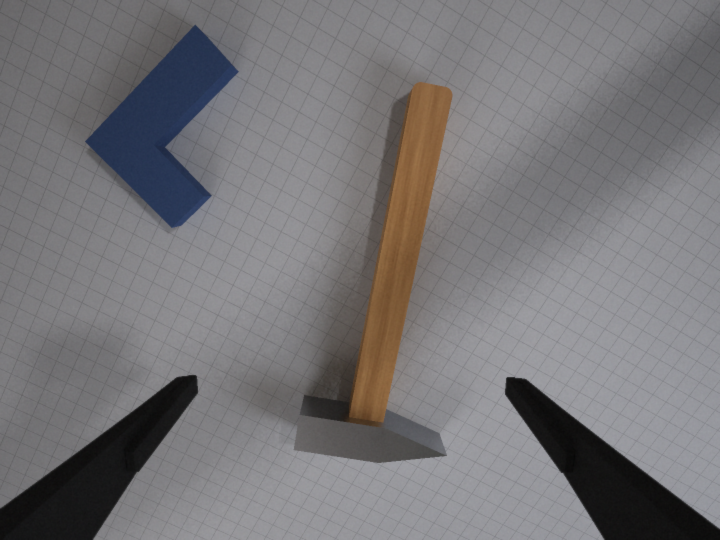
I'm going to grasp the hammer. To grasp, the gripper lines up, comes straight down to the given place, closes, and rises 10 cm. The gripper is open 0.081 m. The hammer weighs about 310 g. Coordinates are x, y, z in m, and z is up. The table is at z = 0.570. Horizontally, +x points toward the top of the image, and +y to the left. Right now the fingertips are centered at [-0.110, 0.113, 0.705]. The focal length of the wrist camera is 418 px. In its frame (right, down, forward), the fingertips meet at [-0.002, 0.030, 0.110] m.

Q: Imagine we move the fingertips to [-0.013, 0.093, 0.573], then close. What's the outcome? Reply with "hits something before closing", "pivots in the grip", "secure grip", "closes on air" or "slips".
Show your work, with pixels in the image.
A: Open fingertips: [313, 95] and [466, 98]
Their height above the table: 0.003 m
Way in: clear.
The fingers overlap it by 0.014 m from their tips.
Width at the pads: 0.019 m
Once gripped, the pads press on it head-on.
Weight: about 310 g
Center of mass: [361, 411], 0.180 m horizontally from the middle of where it's gripped
That's more twist than the pads can resist.
Answer: pivots in the grip

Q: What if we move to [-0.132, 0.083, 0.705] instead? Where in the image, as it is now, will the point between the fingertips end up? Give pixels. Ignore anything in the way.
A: [461, 459]

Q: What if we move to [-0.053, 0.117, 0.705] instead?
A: [333, 162]

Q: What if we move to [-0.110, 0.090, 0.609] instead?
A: [400, 292]

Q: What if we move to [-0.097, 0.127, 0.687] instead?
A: [307, 318]

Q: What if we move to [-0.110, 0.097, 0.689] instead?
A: [405, 359]

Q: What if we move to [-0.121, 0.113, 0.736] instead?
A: [351, 512]

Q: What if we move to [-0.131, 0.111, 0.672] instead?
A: [359, 398]
